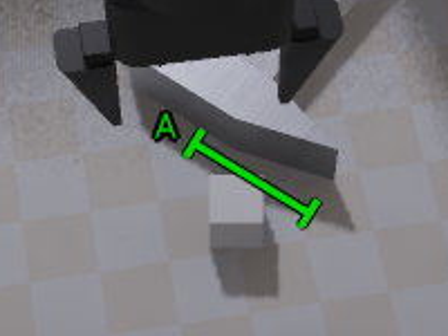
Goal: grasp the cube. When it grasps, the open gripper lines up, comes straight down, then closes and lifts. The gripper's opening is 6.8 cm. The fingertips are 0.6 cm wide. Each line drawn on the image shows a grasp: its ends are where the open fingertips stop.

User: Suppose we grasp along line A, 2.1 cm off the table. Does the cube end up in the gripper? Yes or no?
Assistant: No
